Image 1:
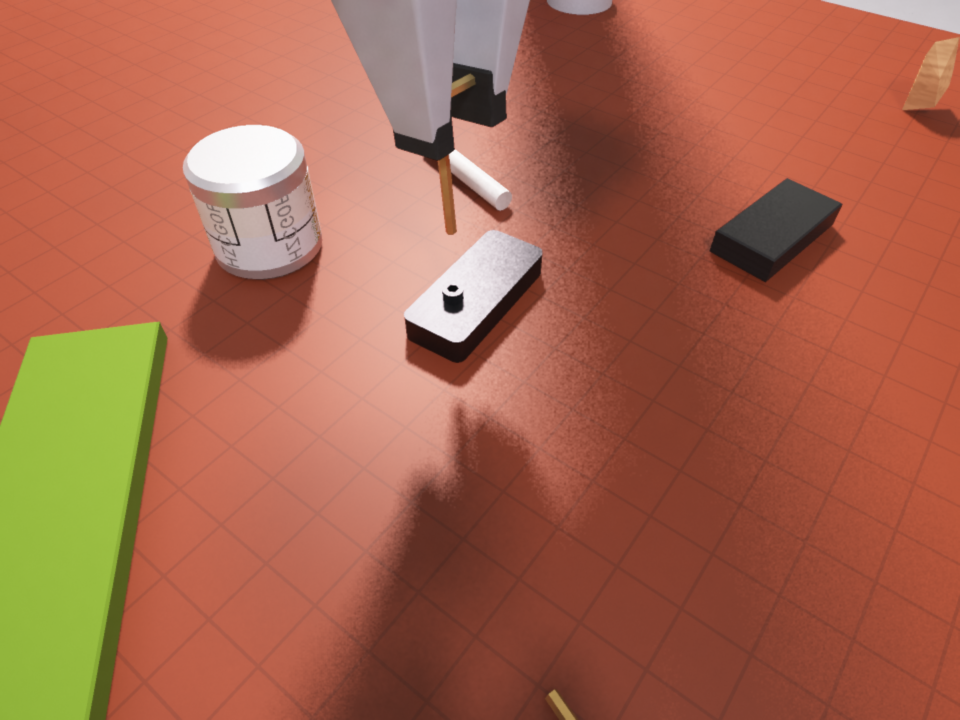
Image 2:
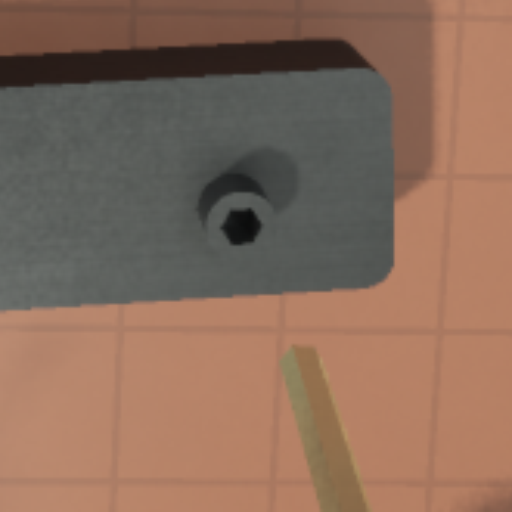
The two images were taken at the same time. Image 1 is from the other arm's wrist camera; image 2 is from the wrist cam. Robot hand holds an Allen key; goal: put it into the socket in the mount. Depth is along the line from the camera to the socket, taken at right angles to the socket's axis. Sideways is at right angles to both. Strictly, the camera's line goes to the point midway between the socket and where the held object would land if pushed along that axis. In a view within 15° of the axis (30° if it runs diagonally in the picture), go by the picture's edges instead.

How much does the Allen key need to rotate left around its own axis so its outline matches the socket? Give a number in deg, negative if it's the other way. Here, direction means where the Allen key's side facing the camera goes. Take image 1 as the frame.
-4.5
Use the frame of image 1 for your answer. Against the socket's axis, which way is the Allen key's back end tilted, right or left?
left
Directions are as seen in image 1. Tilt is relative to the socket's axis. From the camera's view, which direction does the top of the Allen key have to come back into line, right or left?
Right
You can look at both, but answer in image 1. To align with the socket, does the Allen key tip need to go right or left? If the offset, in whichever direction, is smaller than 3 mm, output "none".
none
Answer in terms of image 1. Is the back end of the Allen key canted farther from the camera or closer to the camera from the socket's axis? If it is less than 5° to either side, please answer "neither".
farther
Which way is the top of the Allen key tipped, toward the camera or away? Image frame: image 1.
away
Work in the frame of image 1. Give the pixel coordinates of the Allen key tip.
[451, 232]
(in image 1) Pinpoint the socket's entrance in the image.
[452, 288]
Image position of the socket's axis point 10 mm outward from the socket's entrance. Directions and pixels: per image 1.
[451, 263]
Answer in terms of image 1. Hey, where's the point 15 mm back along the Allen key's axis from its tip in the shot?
[446, 184]
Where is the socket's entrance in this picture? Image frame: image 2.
[241, 226]
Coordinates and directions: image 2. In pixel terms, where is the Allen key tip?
[300, 360]
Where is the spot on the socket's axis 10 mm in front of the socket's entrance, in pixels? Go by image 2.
[267, 283]
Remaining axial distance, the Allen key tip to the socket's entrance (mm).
21 mm
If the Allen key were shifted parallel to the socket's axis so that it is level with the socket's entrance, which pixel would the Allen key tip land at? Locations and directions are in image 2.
[239, 225]
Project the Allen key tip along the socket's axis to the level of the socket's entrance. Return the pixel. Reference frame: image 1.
[453, 288]
